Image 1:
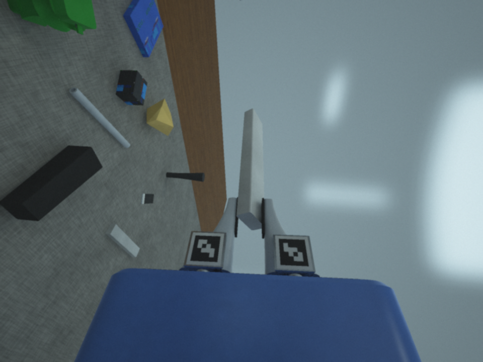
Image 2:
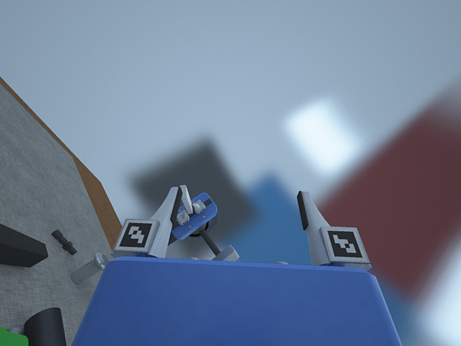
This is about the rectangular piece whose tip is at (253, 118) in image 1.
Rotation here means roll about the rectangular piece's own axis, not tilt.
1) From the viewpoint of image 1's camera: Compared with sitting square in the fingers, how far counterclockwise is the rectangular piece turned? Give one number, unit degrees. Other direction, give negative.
29
